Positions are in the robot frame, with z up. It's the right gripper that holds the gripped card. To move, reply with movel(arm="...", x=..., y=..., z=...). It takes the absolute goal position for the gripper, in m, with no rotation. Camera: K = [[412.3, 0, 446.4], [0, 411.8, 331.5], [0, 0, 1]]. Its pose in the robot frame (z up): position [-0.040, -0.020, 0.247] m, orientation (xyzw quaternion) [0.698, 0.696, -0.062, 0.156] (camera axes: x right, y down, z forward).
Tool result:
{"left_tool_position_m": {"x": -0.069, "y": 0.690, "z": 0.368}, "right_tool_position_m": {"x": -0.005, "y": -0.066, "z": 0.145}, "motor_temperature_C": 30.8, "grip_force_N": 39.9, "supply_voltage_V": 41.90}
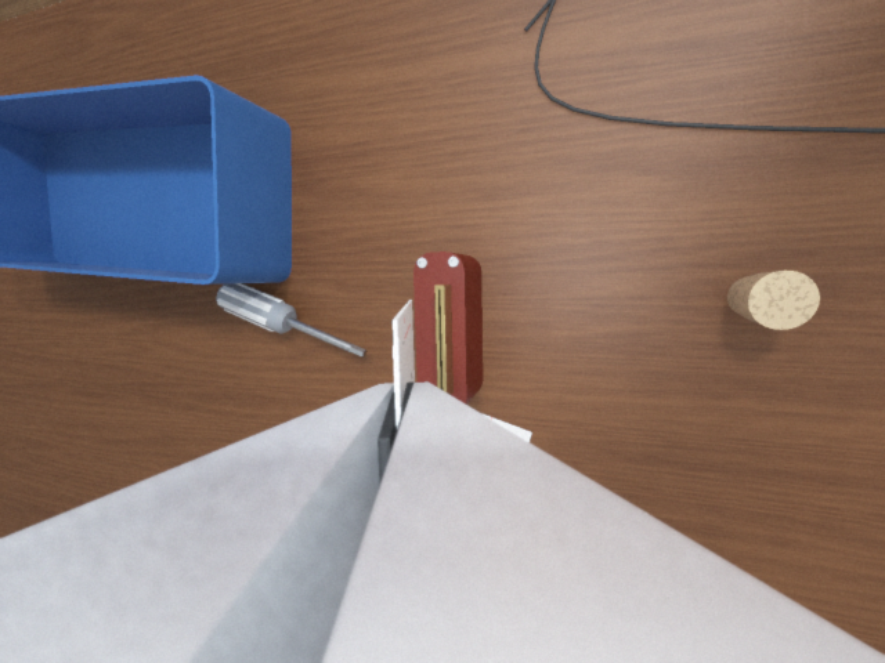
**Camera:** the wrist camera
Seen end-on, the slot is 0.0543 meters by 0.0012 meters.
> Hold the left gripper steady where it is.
movel(arm="left", x=-0.069, y=0.690, z=0.368)
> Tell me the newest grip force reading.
39.9 N
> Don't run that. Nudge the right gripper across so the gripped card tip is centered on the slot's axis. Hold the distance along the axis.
movel(arm="right", x=-0.008, y=-0.066, z=0.145)
